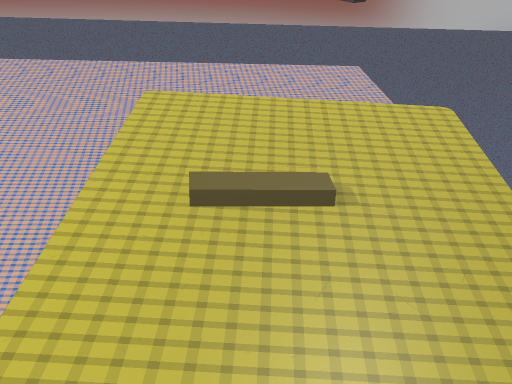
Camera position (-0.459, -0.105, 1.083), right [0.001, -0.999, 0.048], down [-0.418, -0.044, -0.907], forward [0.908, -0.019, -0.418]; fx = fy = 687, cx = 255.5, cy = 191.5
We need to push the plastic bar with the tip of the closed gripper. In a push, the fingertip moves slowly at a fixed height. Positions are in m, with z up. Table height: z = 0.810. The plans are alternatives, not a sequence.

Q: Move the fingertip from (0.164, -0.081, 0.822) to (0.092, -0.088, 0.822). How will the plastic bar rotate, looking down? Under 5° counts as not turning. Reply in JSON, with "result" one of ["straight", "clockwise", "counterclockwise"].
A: {"result": "counterclockwise"}

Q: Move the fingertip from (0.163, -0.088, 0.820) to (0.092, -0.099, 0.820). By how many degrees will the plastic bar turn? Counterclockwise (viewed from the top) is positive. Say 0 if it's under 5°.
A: 44

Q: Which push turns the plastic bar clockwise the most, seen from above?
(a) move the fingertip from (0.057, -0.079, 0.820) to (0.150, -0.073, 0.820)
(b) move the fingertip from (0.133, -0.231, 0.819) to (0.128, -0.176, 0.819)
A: (a)

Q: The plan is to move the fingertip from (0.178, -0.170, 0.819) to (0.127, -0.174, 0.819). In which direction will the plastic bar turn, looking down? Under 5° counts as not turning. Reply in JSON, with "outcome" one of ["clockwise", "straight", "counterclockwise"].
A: {"outcome": "clockwise"}

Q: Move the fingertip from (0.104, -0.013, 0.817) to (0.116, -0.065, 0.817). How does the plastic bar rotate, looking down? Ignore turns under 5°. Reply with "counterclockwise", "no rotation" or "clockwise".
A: no rotation

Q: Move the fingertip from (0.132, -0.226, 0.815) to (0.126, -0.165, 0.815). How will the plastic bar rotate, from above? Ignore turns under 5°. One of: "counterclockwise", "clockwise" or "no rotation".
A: no rotation

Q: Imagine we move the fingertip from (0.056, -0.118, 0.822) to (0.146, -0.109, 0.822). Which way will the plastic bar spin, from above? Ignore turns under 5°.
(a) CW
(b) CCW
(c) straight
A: a

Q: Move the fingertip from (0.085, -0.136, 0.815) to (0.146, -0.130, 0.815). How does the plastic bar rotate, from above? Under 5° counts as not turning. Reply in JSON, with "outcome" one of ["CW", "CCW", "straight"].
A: {"outcome": "CCW"}

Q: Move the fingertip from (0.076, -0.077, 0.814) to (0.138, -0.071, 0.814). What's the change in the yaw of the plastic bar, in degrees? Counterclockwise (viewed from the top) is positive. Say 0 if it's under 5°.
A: -35

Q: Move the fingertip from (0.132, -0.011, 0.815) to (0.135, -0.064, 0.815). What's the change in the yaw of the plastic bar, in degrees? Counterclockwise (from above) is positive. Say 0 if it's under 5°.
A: 0
